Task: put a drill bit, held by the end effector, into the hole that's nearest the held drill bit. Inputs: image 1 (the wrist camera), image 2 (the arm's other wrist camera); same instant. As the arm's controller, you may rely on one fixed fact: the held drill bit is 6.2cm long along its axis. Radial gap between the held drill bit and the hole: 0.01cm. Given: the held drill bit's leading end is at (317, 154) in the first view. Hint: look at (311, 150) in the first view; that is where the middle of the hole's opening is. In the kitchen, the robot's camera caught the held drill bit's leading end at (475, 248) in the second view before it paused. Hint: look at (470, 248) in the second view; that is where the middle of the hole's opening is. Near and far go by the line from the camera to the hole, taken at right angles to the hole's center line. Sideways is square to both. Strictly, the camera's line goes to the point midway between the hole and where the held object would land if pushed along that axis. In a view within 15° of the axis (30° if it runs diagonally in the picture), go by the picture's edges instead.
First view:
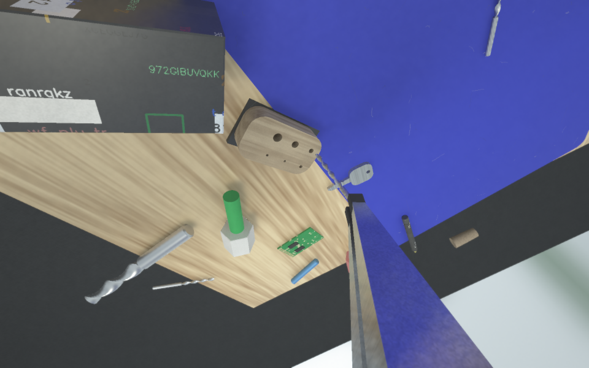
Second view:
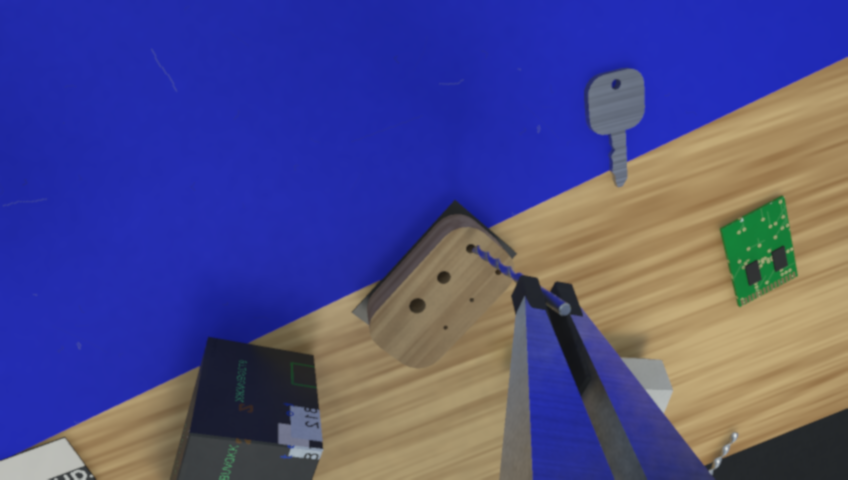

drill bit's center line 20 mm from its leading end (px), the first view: (330, 173)
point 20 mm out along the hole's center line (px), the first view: (322, 166)
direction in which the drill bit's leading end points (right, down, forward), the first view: [-0.43, -0.68, 0.60]
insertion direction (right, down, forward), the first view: [-0.34, -0.60, 0.73]
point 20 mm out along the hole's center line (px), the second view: (483, 268)
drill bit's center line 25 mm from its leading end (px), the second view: (505, 268)
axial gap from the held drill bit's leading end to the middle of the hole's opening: 6.0 mm
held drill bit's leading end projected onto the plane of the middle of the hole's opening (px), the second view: (472, 243)
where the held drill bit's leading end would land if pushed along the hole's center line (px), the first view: (313, 150)
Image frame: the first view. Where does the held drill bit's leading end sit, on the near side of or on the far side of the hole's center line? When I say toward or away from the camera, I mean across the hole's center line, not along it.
far side
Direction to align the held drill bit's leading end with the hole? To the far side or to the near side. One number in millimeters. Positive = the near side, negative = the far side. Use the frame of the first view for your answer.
1.2
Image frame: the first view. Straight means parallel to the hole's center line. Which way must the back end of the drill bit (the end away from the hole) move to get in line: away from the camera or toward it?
Toward it
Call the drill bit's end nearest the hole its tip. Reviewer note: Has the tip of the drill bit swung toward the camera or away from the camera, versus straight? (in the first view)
The tip has swung 10° toward the camera.
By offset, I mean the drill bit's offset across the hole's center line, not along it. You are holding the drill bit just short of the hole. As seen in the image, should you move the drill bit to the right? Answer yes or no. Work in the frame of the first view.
No
